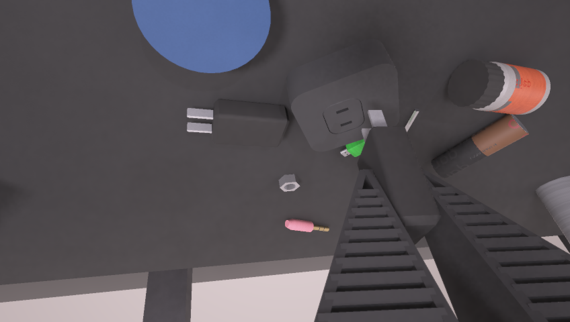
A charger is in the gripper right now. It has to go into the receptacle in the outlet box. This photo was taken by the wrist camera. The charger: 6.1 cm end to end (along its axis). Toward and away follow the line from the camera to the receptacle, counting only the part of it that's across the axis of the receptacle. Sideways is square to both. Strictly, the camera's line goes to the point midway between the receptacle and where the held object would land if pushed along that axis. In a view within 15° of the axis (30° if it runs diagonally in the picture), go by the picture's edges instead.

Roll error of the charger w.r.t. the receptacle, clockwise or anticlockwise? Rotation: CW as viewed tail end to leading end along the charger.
Clockwise

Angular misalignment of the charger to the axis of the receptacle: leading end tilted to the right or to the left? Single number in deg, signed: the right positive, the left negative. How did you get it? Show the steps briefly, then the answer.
Leading end at (370, 120)
50 mm back along its center line: (399, 211)
If it were straight, that would be at (409, 212)
The difference has a component of 8.3 px to the left
At about 2.67 px/mm, that's 8.3 / 2.67 = 3.1 mm
Its tail end leans asin(3.1 / 50) = 4° that way, so its leading end points to the right
So: +4

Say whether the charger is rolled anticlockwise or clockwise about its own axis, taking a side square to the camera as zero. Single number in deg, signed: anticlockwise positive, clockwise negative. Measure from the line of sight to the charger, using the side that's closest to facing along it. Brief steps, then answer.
Across its leading end, its midline runs from (364, 120) to (377, 119)
Square to the camera, that would run from (364, 122) to (377, 117)
So it's rolled about 26° clockwise
So: -26

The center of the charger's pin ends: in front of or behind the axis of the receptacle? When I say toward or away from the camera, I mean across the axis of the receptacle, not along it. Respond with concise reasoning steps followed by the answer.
Leading end at (370, 120), receptacle at (344, 117)
Gap along the axis ≈ 22.0 mm
Pushed straight in, it lands at (358, 89)
Its miss has a component of 20.3 px toward the viewer
Scale that way ≈ 1.16 px/mm
Offset = 20.3 / 1.16 = 17.5 mm
So: In front

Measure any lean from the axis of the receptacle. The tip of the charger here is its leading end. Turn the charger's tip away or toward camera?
toward
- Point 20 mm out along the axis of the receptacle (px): (353, 143)
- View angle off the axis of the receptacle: 51°
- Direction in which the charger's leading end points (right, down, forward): [-0.05, -0.80, 0.60]
